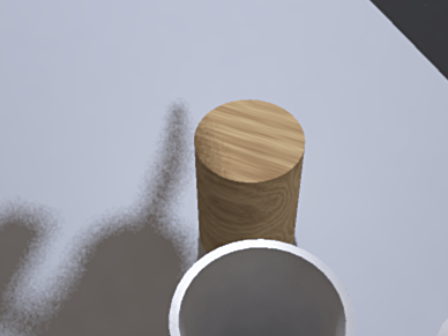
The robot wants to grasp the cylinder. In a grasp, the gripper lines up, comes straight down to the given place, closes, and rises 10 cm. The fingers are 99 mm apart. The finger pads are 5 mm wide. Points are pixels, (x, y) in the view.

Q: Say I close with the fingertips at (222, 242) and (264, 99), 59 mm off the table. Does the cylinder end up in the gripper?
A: Yes
